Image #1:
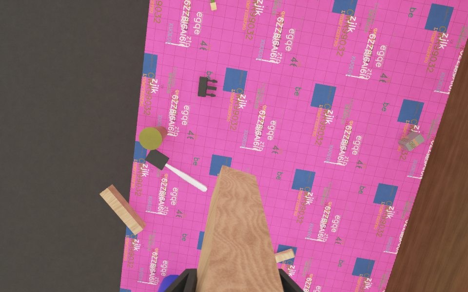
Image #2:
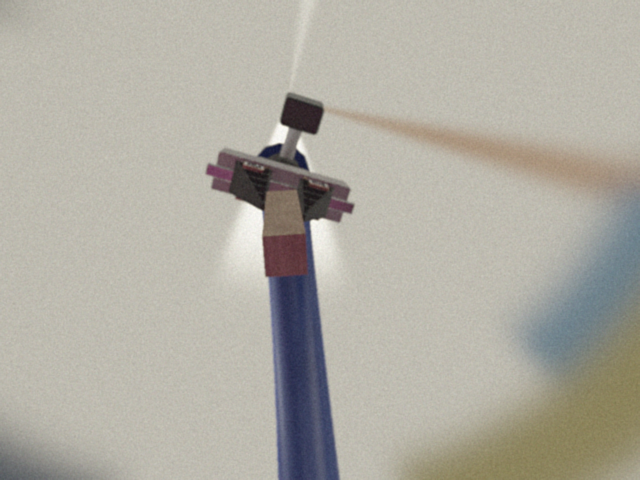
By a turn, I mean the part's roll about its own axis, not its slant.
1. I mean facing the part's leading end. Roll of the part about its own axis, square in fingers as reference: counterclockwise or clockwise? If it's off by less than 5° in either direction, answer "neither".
counterclockwise

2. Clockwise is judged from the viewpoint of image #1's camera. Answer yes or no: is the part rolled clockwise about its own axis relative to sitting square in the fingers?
yes

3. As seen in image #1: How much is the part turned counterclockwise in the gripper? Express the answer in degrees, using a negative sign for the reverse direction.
-19

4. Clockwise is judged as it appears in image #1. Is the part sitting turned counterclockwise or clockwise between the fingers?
clockwise
